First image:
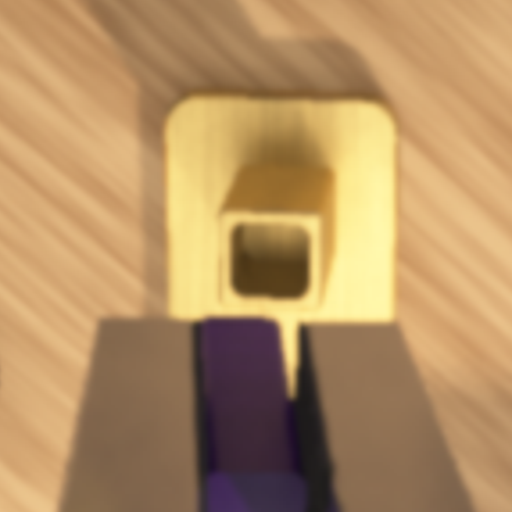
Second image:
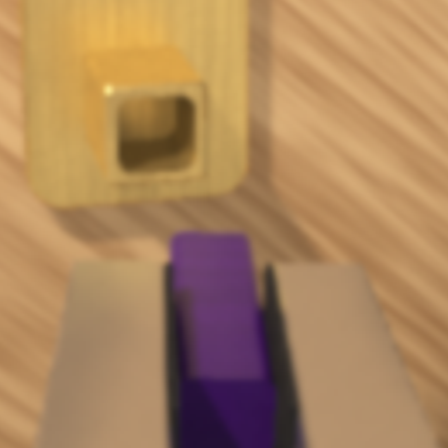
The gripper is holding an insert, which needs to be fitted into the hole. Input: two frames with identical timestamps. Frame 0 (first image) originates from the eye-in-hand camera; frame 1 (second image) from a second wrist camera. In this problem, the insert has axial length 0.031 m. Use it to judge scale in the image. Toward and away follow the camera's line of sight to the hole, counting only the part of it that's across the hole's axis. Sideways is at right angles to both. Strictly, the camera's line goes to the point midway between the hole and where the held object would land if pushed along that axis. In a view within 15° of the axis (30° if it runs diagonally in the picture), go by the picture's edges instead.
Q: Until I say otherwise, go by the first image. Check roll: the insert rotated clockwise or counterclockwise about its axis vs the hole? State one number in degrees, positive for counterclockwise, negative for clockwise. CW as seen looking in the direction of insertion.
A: -2
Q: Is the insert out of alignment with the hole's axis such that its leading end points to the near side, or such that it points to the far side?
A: Far side
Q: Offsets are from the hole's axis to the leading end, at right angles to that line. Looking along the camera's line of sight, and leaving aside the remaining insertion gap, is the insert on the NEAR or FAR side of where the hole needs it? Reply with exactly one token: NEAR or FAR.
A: NEAR
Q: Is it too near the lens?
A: Yes
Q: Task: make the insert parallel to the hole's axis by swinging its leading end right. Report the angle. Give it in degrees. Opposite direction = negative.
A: 9
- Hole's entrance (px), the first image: [270, 261]
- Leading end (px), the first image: [238, 355]
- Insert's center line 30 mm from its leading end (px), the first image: [252, 509]
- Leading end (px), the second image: [209, 270]
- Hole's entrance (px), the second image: [157, 134]
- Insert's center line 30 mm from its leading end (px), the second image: [223, 415]
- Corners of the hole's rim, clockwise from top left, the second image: [116, 99], [196, 93], [197, 170], [118, 176]
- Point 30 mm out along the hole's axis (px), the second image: [215, 231]
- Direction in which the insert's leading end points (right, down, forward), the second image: [-0.01, -0.28, 0.96]
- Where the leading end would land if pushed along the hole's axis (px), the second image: [147, 161]
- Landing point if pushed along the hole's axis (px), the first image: [280, 235]
